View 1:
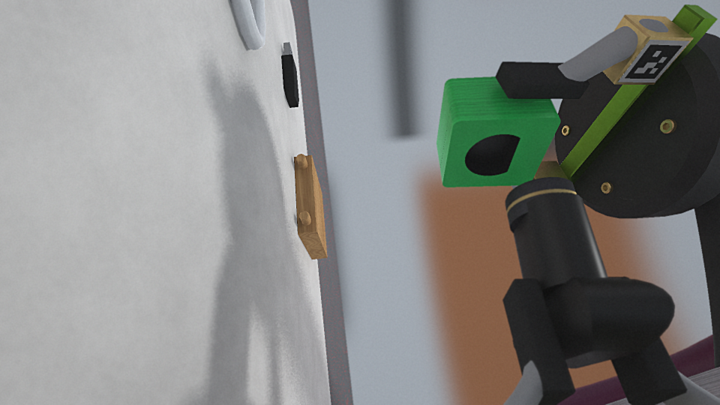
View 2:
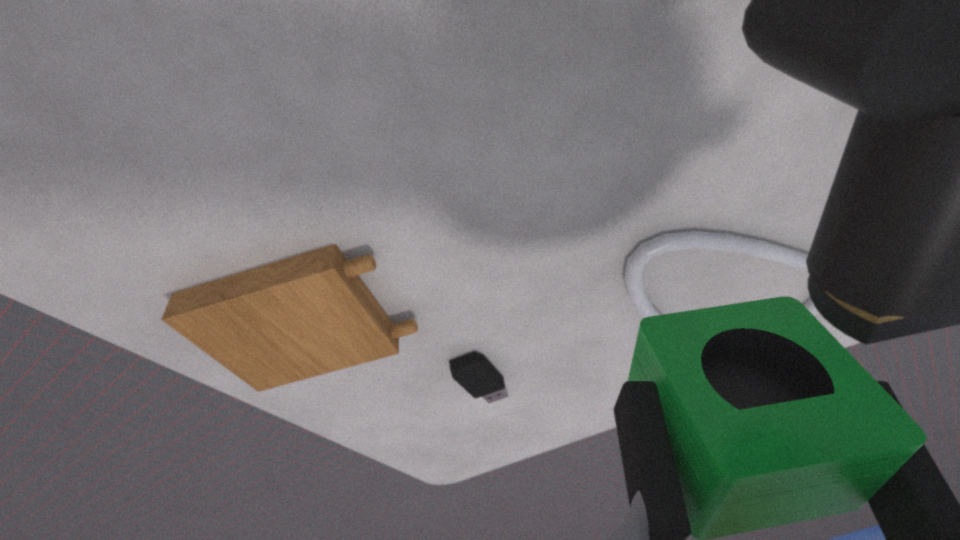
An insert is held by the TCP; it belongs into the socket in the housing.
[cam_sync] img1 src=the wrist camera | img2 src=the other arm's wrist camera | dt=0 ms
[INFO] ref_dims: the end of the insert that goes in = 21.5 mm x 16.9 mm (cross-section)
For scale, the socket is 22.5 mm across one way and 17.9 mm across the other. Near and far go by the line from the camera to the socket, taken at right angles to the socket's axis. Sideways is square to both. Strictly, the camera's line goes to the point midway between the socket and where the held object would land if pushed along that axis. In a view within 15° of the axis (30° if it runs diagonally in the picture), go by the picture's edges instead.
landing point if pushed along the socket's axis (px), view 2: [826, 400]
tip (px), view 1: [539, 195]
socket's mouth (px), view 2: [765, 372]
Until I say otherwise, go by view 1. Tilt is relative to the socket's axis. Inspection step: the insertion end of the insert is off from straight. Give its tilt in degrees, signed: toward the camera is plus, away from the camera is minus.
4.7°
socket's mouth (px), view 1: [495, 156]
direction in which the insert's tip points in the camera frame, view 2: [0.15, 0.76, 0.63]
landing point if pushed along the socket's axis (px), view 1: [521, 142]
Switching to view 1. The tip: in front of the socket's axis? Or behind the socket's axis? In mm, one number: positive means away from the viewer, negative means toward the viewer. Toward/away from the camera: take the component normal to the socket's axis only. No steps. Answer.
-2.9
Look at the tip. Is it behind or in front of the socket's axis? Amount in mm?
in front, 2.9 mm
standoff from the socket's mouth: 23.7 mm
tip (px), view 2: [891, 303]
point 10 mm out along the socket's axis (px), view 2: [783, 335]
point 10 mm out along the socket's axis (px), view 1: [501, 176]
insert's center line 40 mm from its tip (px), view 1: [573, 323]
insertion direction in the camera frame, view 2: [0.05, 0.77, 0.64]
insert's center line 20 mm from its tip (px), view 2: [955, 183]
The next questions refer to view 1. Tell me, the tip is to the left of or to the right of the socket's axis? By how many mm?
right, 9.8 mm
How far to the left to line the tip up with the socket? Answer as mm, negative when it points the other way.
9.8
